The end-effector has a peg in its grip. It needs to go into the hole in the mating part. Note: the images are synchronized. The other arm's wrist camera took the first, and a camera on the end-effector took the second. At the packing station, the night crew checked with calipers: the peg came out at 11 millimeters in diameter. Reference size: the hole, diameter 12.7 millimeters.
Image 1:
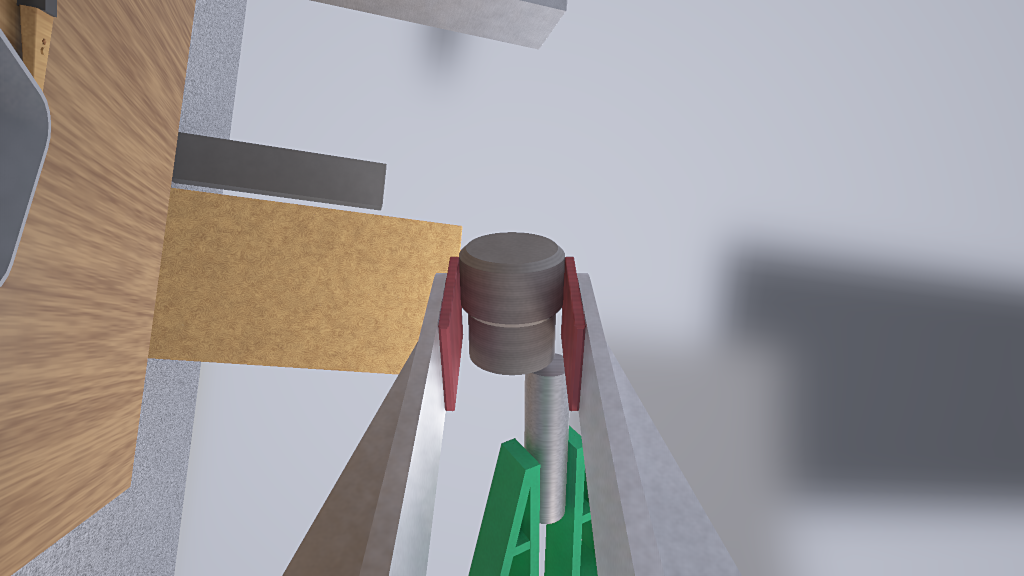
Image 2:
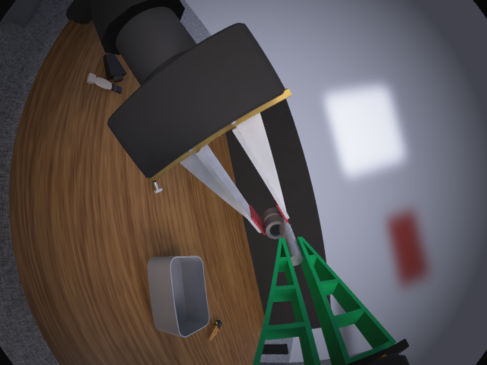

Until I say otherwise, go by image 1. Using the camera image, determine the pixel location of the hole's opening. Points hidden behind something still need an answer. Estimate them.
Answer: (512,352)

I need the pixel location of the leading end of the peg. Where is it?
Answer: (548,364)

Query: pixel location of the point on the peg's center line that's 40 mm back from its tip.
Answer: (544,496)

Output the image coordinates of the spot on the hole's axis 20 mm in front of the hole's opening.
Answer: (512,422)

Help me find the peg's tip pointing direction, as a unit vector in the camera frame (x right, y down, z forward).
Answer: [0.00, -0.91, -0.40]

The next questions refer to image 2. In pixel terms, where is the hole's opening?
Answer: (276,230)

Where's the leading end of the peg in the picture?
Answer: (284,227)

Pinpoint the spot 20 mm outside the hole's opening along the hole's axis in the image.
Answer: (279,243)

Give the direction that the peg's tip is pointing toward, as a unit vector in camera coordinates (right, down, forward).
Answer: [0.00, -0.34, 0.94]

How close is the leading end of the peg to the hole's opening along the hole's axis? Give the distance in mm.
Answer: 2.8 mm

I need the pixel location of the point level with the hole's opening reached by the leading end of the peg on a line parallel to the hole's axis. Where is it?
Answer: (284,225)

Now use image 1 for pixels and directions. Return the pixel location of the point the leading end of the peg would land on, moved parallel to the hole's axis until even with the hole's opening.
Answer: (548,353)

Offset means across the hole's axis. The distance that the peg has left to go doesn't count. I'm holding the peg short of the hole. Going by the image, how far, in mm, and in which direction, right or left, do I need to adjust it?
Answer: 8.6 mm, left

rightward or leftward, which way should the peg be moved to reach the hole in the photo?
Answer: leftward

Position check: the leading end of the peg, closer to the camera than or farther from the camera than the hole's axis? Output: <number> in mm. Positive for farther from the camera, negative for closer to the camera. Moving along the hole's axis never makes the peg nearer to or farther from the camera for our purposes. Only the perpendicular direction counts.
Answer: -0.4
